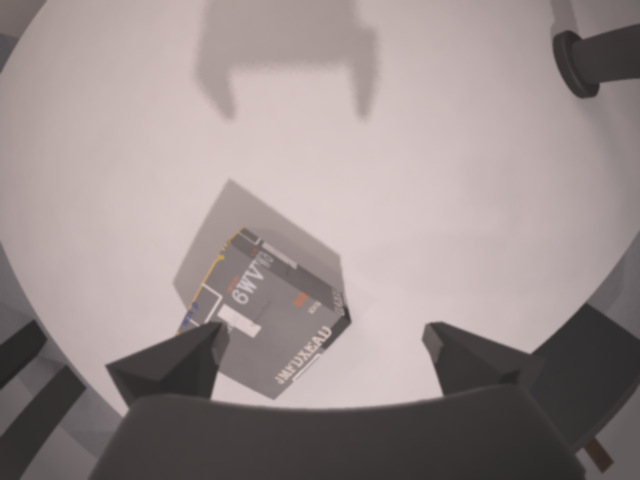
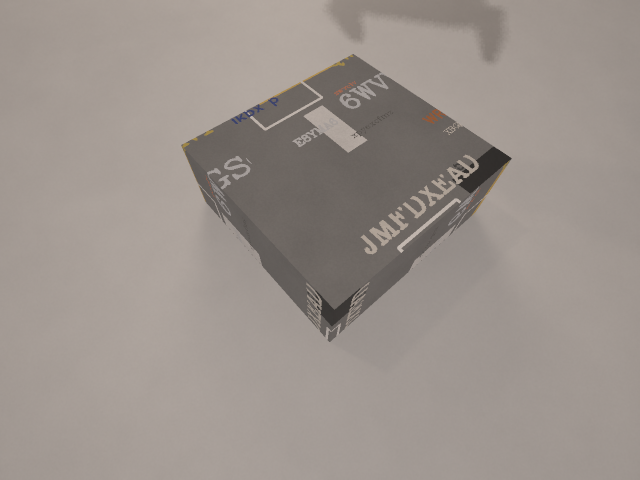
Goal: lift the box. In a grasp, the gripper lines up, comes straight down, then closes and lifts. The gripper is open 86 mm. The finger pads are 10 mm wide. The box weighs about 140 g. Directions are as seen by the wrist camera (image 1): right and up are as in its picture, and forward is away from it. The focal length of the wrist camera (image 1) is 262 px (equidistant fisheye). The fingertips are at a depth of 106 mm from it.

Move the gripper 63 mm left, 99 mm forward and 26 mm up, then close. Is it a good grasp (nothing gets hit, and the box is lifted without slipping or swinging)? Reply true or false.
false

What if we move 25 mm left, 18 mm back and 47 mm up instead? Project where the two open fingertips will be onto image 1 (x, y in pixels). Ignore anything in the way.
(151, 223) and (381, 224)

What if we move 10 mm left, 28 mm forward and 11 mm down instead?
(230, 331) and (385, 333)

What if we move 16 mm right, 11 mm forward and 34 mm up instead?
(266, 254) and (447, 255)

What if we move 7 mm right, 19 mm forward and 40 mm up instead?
(252, 239) and (424, 242)
